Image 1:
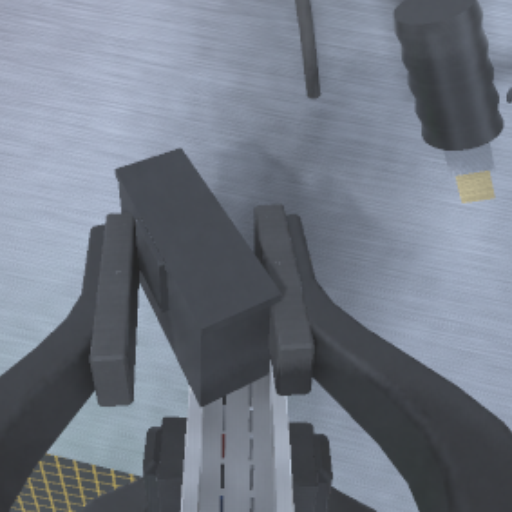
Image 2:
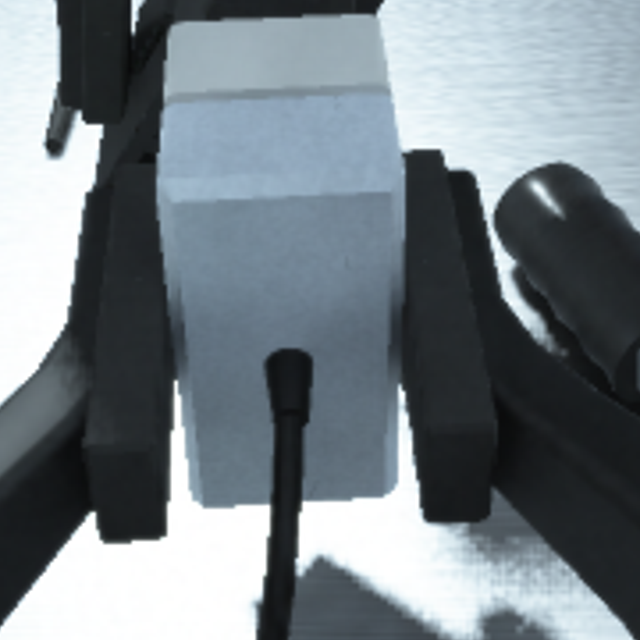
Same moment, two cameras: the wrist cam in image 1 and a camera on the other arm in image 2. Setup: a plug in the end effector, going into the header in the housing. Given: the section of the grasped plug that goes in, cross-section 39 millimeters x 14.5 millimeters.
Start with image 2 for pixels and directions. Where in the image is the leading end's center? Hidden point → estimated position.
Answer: (200, 126)
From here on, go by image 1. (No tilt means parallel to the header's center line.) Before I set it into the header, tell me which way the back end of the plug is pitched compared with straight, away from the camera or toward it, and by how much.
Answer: Toward the camera by 2.2°
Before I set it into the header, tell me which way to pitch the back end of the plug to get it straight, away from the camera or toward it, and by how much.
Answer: Away from the camera by 2.2°
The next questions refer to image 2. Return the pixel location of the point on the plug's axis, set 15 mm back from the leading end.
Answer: (205, 50)
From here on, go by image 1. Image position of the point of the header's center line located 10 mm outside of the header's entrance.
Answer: (238, 391)
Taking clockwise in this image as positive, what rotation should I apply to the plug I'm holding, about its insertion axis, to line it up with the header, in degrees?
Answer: +29.0°
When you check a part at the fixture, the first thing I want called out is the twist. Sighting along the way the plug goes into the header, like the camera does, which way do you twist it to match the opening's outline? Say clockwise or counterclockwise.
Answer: clockwise
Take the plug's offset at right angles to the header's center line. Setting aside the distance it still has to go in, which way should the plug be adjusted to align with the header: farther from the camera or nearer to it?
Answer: Nearer
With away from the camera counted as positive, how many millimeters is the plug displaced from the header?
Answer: 10.8 mm
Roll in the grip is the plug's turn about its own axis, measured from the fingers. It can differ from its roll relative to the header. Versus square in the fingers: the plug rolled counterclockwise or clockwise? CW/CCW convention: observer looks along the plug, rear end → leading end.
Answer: Counterclockwise
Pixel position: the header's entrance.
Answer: (237, 418)
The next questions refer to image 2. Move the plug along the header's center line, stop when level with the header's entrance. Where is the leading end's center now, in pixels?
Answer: (196, 254)
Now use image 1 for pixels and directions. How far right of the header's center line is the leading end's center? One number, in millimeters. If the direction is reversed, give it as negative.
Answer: -9.6
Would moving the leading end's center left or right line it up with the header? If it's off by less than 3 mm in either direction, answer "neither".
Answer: Right
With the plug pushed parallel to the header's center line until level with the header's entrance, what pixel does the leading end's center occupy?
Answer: (193, 371)
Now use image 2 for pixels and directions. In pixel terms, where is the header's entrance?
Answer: (281, 184)
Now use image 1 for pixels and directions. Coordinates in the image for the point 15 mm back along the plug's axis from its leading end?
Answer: (190, 263)
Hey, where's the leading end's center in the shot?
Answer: (190, 309)
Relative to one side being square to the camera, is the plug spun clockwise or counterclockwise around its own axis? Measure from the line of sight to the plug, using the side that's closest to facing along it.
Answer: Counterclockwise
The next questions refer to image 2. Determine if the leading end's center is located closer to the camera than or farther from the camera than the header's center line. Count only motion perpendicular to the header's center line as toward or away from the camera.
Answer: Farther
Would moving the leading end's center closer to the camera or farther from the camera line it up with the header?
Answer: Closer
